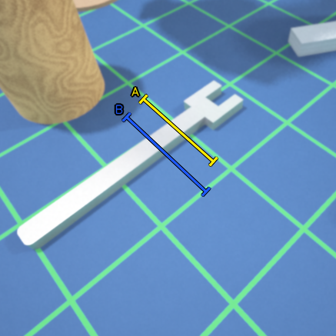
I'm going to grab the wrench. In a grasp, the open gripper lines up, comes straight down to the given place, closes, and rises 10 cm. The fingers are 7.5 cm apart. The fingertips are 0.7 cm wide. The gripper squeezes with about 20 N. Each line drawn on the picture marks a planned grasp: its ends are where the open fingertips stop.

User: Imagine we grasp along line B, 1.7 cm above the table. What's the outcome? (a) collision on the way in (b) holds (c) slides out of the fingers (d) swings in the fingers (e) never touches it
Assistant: e
